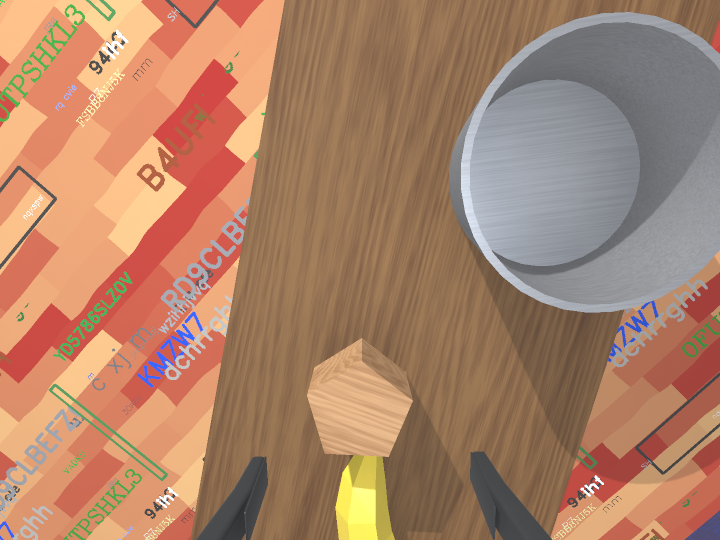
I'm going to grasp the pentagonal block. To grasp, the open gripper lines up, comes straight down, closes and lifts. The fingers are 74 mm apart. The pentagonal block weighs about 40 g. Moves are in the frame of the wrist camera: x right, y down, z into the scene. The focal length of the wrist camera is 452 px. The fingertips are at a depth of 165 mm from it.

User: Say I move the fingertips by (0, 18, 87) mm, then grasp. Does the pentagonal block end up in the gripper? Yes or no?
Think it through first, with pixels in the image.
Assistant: Open fingertips: (299, 433) and (432, 430)
Their height above the table: 13 mm
Way in: clear.
The fingers overlap it by 24 mm from their tips.
Width at the pads: 34 mm
Once gripped, the pads press on it about 20° from head-on.
Weight: about 40 g
Center of mass: (359, 397), 21 mm horizontally from the middle of where it's gripped
The pads can hold that.
Answer: Yes

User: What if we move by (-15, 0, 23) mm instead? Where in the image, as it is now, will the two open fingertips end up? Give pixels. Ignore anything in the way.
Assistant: (242, 445) and (420, 441)

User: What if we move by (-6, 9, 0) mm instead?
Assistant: (250, 494) and (453, 489)

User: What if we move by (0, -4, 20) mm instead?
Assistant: (277, 438) and (458, 434)
